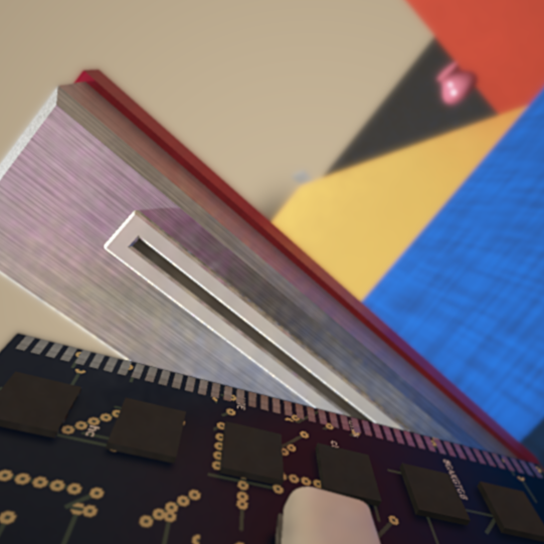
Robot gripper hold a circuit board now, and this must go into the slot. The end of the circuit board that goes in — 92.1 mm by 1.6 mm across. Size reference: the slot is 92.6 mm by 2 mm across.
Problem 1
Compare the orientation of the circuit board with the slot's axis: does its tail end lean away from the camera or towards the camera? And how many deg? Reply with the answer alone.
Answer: 1° towards
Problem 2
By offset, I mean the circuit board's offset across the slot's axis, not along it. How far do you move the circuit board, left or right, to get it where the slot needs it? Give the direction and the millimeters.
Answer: 4.9 mm right
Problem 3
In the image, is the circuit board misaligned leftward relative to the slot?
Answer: Yes
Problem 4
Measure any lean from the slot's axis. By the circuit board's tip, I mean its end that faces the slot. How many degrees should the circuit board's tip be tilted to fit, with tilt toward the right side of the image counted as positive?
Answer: 3°
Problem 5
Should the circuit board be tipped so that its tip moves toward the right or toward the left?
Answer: Its tip should move toward the right.
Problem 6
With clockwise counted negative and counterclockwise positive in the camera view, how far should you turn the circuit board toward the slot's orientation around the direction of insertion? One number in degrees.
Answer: -23°
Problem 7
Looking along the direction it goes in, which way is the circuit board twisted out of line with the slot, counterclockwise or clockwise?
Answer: It's twisted 23° counterclockwise out of line.
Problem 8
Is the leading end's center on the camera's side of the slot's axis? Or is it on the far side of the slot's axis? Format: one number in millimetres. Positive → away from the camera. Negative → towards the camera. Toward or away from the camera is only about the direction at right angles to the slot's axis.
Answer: -6.2
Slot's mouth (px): (335, 399)
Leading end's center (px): (308, 409)
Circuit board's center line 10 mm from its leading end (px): (314, 452)
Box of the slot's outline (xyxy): [140, 246, 480, 512]
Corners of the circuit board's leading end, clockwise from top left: (34, 335), (528, 461), (524, 467), (32, 344)
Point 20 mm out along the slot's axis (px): (346, 482)
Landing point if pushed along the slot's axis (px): (306, 374)
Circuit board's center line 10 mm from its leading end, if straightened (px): (311, 453)
